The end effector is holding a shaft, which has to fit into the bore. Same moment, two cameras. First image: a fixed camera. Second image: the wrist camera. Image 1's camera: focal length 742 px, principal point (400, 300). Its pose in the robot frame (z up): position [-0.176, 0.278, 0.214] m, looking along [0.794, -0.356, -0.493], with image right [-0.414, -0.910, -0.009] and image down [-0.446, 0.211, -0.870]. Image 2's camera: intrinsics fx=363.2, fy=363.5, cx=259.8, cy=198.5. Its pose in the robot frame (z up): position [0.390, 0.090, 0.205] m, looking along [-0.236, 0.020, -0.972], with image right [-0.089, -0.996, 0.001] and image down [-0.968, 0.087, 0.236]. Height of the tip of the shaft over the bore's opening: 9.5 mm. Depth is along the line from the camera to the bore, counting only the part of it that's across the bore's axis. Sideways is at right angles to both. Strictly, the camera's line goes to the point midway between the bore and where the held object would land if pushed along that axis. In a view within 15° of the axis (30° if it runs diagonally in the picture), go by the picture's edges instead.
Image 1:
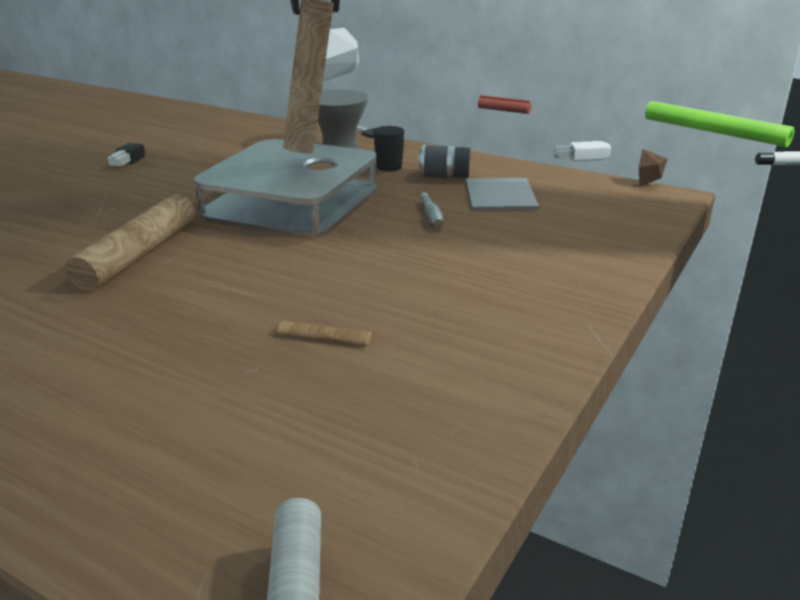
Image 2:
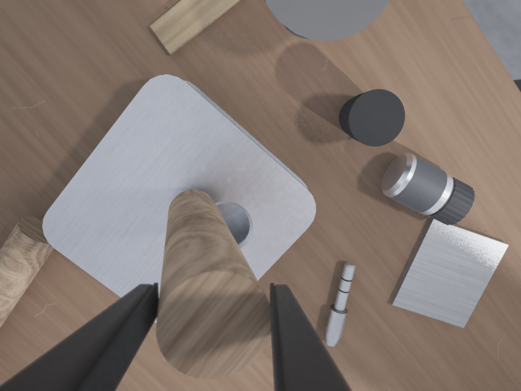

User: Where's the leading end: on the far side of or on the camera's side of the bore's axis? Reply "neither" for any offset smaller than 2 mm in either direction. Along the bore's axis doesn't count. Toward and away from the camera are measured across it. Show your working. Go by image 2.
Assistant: Image 2: leading end at (192, 213), bore at (226, 227)
Image 1: leading end at (298, 149), bore at (321, 163)
Let g be the gap along the axis, d the offset away from image 2's camera, and s the offset to the right in image 2
s ≈ -17.5 mm
In image 2 it looks -2.0 mm out along the axis: 0.32 g + 0.94 d + 0.14 s = -2.0
In image 1 it looks 11.0 mm out along the axis: 0.95 g - 0.32 d - 0.07 s = 11.0
Solving: g = 9.4 mm, d = -2.7 mm
=> Camera's side
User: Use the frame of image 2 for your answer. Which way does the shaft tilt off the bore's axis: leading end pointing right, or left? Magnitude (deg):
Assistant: 10° left
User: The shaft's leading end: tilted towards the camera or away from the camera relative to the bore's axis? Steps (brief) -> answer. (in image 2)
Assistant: Leading end at (192, 213)
50 mm back along its center line: (199, 243)
If it were straight, that would be at (166, 253)
The difference has a component of 20.1 px towards the camera
At about 2.73 px/mm, that's 20.1 / 2.73 = 7.4 mm
Its tail end leans asin(7.4 / 50) = 9° that way, so its leading end points away from the camera
=> Away
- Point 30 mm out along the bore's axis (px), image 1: (318, 124)
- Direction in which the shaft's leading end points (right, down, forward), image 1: [-0.18, 0.91, 0.37]
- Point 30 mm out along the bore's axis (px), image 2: (219, 249)
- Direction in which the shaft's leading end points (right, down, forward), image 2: [-0.22, -0.17, 0.96]
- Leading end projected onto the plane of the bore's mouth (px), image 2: (196, 208)
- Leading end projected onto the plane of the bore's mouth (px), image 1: (299, 161)
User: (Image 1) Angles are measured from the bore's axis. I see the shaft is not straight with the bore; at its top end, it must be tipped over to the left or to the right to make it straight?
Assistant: It must be tipped to the left.
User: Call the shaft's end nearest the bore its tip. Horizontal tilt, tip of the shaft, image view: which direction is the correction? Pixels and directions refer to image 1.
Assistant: Right
